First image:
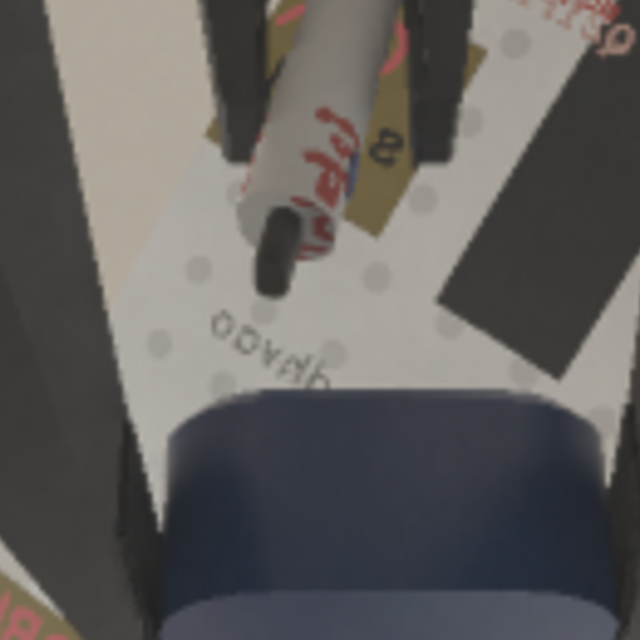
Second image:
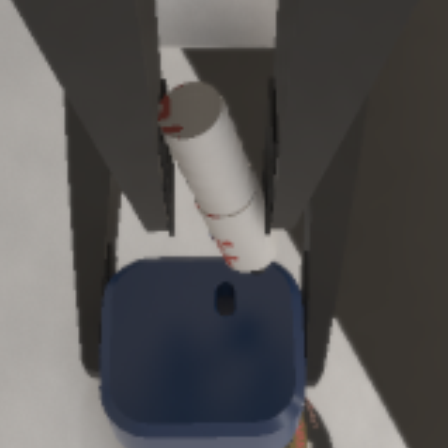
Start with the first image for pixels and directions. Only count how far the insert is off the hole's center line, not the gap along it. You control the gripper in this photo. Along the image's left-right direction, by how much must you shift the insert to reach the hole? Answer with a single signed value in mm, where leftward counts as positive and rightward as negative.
-4.7 mm
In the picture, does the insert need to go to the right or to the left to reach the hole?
It needs to go to the right.
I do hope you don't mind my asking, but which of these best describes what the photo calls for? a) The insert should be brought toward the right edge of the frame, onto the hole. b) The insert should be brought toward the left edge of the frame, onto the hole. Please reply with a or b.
a
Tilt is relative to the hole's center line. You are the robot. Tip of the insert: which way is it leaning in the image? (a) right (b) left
b
